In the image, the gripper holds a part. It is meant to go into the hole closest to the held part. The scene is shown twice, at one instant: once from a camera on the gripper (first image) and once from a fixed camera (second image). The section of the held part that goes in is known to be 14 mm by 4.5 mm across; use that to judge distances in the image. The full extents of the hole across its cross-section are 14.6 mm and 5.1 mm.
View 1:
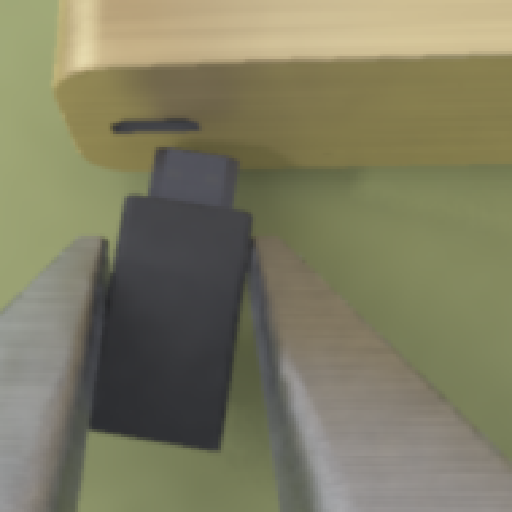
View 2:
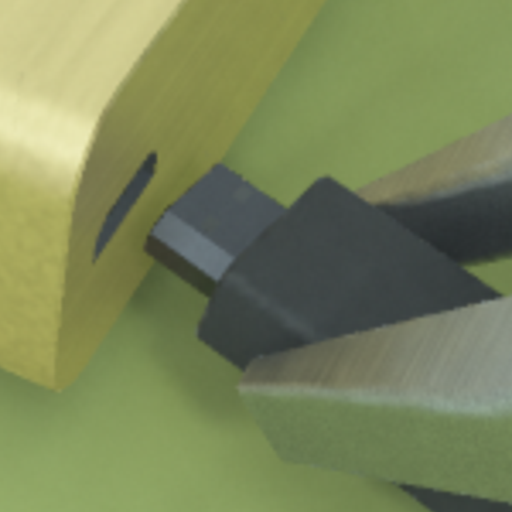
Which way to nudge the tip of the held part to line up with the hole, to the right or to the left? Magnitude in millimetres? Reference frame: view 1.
Left, 7.0 mm

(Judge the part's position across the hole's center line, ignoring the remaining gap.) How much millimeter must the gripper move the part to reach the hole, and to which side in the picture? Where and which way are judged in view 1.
7.0 mm to the left

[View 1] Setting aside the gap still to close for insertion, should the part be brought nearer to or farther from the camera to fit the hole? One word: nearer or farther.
nearer

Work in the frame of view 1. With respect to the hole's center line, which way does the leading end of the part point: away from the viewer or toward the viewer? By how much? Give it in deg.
Toward, 11°

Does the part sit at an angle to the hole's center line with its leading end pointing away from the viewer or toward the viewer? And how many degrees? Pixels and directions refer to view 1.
Toward, 11°

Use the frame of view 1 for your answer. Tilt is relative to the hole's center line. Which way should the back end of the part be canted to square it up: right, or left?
It should be canted right.

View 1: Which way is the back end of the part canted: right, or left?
It's canted left.

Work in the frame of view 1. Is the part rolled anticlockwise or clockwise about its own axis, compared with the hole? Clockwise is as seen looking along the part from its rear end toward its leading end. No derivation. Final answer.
Clockwise

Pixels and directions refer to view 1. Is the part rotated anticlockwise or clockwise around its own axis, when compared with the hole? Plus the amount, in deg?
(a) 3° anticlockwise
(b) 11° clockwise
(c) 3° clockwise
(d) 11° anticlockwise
c
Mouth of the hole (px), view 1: x=155, y=125
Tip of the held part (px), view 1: x=197, y=154
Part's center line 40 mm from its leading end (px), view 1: x=158, y=404
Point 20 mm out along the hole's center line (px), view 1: x=153, y=242
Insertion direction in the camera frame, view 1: [0.00, -0.91, 0.41]
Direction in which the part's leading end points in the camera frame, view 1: [0.16, -0.96, 0.23]
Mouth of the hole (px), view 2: x=126, y=200
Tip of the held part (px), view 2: x=185, y=199
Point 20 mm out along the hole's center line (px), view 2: x=320, y=278
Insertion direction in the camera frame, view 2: [-0.86, -0.33, 0.38]
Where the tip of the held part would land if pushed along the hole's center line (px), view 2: x=151, y=185
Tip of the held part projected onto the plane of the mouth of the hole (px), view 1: x=197, y=134

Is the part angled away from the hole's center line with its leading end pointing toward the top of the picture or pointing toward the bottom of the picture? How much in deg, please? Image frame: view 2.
Up, 14°

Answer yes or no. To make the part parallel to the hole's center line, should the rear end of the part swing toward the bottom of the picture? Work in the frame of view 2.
No
